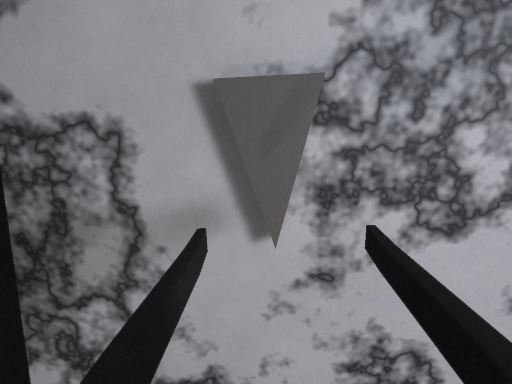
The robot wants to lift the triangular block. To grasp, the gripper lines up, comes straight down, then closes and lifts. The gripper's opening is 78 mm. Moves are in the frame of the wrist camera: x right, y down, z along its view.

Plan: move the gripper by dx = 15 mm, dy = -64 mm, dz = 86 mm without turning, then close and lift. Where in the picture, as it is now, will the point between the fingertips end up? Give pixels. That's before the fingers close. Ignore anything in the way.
(295, 136)

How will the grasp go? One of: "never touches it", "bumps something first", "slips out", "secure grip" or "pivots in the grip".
bumps something first

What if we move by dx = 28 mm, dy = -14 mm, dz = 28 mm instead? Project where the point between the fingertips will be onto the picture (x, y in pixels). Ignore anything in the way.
(330, 207)

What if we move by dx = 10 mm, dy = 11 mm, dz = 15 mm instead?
(302, 254)
